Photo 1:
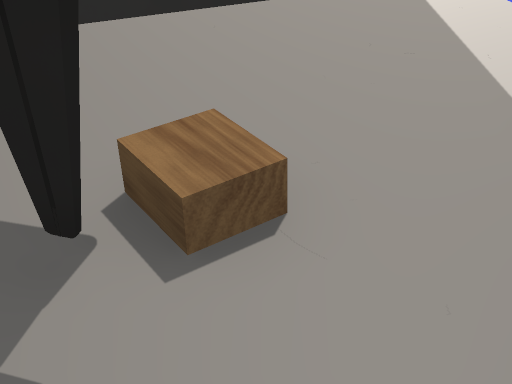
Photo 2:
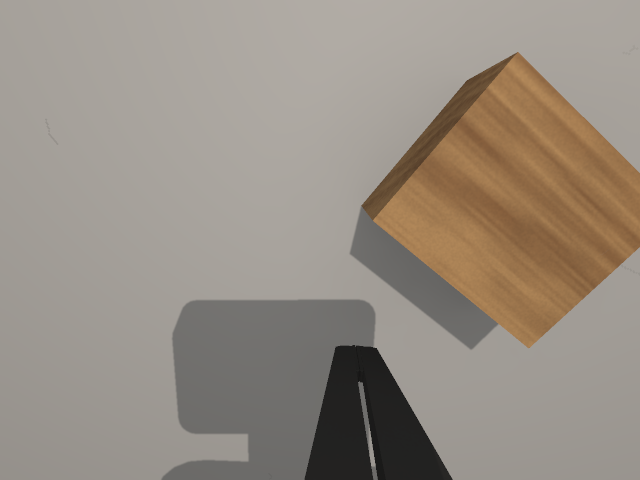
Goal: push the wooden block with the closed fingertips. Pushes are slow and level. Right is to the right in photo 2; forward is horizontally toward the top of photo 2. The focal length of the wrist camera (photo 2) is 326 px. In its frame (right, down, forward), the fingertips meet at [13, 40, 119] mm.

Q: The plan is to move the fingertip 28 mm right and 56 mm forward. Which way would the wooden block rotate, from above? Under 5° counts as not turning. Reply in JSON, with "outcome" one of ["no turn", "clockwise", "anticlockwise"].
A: {"outcome": "clockwise"}
